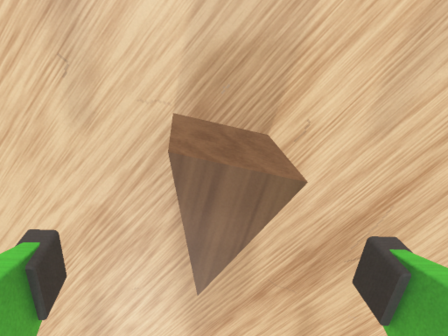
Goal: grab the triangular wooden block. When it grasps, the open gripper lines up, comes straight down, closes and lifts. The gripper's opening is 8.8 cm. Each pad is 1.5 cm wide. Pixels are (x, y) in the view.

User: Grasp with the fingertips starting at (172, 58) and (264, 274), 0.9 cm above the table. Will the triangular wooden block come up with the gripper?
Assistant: Yes.
